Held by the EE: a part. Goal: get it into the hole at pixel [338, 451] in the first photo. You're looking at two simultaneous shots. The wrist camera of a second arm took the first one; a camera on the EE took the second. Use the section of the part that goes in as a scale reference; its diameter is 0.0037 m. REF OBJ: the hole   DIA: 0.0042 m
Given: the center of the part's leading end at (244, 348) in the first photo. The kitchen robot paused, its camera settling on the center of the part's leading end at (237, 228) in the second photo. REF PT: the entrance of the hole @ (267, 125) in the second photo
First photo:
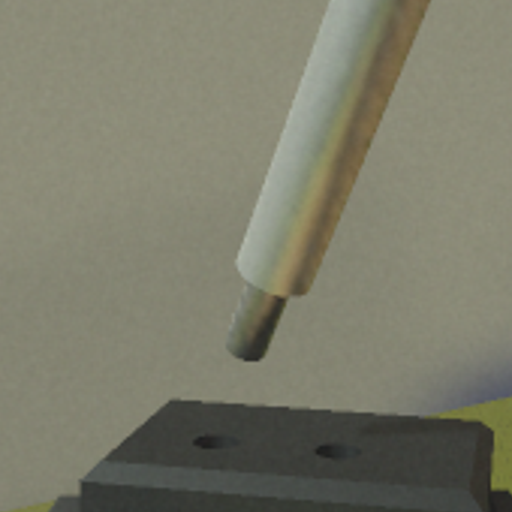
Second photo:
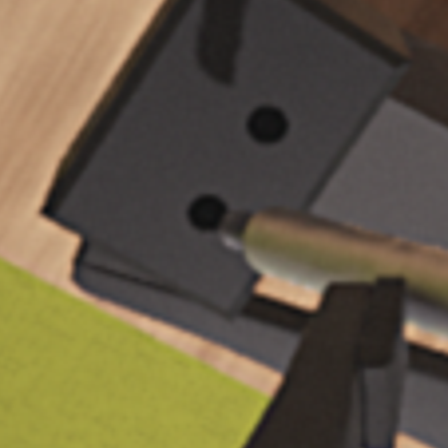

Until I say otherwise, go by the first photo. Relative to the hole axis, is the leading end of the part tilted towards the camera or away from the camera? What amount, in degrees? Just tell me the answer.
away, 22°

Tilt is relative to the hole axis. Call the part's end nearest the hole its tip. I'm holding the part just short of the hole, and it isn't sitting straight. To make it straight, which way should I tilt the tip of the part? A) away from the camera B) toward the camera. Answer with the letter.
B

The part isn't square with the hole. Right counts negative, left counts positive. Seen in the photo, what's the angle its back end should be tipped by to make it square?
18°

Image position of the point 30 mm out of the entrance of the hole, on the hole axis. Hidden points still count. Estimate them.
(347, 88)

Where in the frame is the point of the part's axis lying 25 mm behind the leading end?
(351, 75)

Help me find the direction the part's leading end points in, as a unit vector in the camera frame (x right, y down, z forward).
[-0.33, 0.71, 0.62]

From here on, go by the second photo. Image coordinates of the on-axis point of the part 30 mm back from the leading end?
(406, 281)

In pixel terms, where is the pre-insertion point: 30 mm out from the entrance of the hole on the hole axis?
(270, 228)

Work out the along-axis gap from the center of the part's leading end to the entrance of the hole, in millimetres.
9.0 mm

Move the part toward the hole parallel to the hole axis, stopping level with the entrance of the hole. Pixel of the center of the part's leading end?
(237, 197)

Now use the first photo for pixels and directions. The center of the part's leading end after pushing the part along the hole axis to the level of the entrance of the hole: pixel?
(244, 450)

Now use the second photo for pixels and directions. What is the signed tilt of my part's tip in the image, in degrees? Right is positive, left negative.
-27°

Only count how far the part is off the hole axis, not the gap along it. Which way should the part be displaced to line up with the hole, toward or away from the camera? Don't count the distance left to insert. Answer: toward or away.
toward
